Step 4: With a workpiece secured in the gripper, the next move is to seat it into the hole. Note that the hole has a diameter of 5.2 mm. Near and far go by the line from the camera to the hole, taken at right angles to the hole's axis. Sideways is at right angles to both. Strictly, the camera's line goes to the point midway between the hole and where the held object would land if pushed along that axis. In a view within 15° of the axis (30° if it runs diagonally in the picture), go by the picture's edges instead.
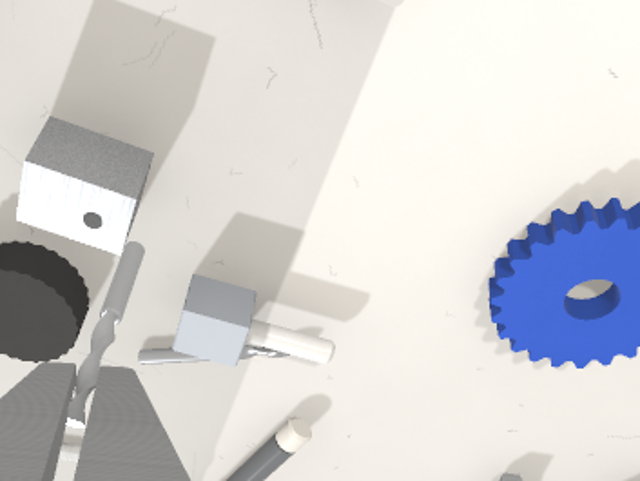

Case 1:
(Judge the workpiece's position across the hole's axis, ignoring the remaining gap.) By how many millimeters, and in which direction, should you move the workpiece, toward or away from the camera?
8.5 mm away from the camera
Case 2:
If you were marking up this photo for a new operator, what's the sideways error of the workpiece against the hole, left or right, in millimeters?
Right, 12.2 mm
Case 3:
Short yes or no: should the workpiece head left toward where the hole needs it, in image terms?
Yes
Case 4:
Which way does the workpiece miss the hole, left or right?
right
